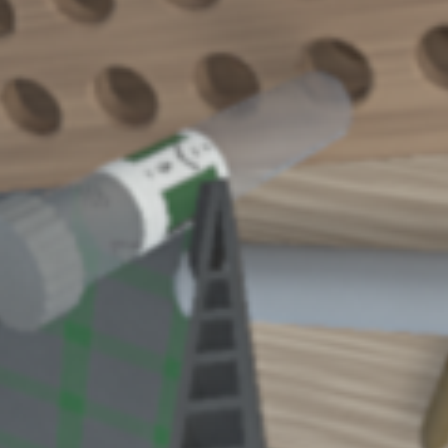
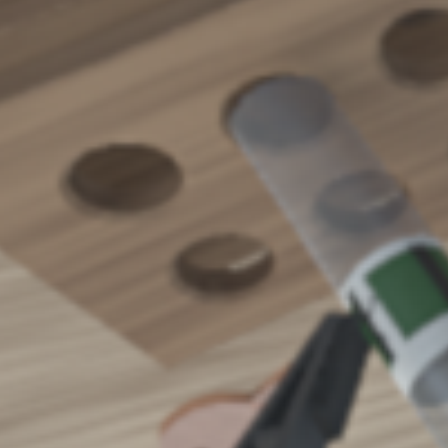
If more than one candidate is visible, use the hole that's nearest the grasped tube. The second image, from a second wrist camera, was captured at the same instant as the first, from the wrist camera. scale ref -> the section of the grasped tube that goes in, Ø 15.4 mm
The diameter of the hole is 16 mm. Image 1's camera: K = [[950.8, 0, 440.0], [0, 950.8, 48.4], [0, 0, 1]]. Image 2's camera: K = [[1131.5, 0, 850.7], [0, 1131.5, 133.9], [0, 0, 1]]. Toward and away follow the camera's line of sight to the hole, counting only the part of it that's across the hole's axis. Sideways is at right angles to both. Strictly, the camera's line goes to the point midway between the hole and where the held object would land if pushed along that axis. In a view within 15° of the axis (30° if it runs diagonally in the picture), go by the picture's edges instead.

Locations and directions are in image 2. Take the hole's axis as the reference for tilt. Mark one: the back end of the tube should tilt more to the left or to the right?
left
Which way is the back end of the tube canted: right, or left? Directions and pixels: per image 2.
It's canted right.
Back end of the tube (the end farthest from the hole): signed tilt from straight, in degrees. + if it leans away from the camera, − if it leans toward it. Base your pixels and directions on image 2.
5°
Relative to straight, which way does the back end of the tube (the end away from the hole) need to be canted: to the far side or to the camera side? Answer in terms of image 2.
Camera side
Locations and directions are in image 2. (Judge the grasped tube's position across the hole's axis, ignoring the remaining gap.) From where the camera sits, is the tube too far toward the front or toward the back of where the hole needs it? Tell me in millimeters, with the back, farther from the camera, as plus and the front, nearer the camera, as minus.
-5.1 mm
